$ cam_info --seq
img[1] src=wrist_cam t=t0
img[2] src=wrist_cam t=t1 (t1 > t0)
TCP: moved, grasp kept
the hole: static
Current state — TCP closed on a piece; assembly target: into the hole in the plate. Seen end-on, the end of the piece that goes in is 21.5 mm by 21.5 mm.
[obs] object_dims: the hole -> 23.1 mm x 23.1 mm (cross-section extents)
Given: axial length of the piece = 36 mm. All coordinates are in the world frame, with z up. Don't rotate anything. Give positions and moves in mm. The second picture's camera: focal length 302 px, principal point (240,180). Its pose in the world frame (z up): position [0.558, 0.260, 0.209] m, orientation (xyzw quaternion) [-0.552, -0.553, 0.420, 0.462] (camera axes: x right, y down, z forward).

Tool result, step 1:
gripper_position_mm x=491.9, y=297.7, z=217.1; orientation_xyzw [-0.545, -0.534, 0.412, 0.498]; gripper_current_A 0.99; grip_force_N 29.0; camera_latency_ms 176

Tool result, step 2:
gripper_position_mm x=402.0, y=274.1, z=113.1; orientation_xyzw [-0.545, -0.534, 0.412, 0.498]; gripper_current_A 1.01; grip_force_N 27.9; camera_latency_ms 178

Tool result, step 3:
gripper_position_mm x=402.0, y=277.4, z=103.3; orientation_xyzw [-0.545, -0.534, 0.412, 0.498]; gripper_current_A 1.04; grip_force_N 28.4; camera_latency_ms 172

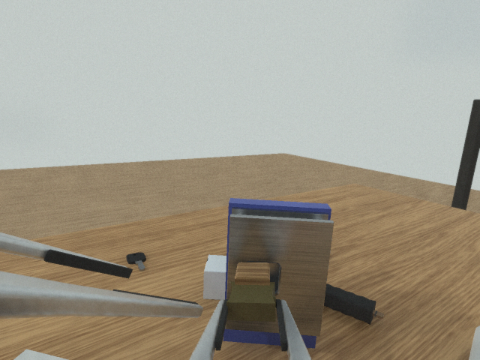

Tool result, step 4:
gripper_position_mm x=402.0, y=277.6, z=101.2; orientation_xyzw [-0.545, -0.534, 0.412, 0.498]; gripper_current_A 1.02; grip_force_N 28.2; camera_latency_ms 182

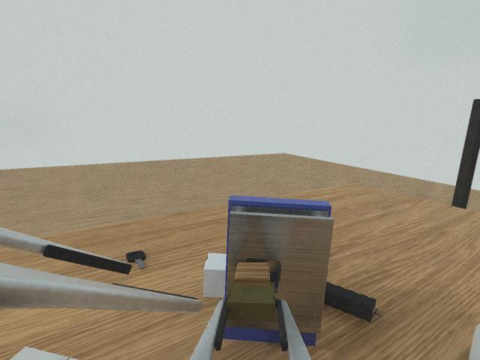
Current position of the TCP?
x=402.0, y=277.6, z=101.2

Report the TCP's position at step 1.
x=491.9, y=297.7, z=217.1
